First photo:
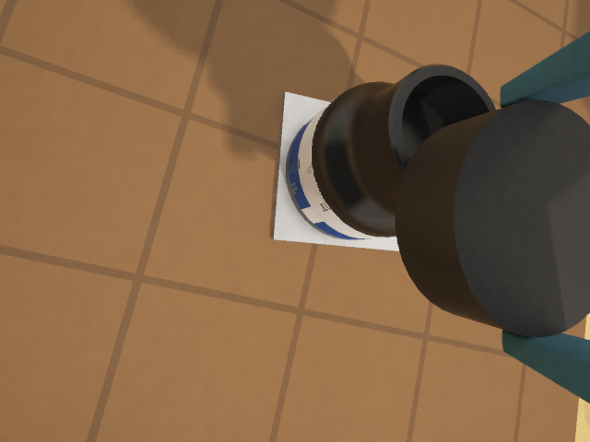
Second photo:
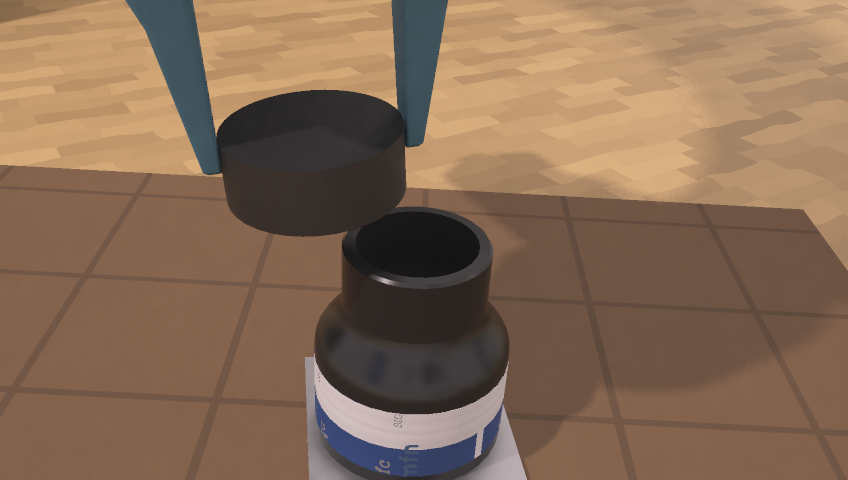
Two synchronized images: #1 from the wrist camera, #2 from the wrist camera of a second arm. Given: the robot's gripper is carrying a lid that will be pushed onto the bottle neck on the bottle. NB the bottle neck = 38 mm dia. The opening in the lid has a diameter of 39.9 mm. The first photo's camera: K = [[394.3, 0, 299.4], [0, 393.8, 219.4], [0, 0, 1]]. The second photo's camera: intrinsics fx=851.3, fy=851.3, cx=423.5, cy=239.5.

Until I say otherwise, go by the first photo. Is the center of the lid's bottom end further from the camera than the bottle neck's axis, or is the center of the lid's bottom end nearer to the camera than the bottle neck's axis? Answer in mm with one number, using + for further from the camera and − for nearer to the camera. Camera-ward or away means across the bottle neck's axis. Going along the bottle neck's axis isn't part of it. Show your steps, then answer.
The first photo: leading end at x=476, y=218, bottle neck at x=451, y=132
The second photo: leading end at x=317, y=188, bottle neck at x=417, y=242
Let g be the gap along the axis, d the offset away from the first photo's camera, and s the offset downward in the first photo
s ≈ 21.5 mm
In the first photo it looks -1.4 mm out along the axis: 0.71 g + 0.7 d - 0.09 s = -1.4
In the second photo it looks 11.5 mm out along the axis: 0.85 g - 0.46 d - 0.26 s = 11.5
Solving: g = 13.2 mm, d = -12.7 mm
Answer: -12.7
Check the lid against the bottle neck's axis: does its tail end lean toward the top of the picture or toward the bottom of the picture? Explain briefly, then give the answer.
Leading end at x=476, y=218
10 mm back along its center line: x=516, y=218
If it were straight, that would be at x=515, y=214
The difference has a component of 3.9 px toward the bottom of the picture
At about 5.06 px/mm, that's 3.9 / 5.06 = 0.8 mm
Its tail end leans asin(0.8 / 10) = 5° that way, so its leading end points toward the top of the picture
Answer: Down
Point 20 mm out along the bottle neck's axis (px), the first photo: x=517, y=106
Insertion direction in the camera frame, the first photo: [-0.36, 0.08, 0.93]
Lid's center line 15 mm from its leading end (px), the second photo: x=311, y=132
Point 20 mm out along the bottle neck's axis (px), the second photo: x=422, y=171
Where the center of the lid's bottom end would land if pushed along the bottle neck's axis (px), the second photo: x=318, y=236
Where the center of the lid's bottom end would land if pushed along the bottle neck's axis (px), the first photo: x=435, y=223
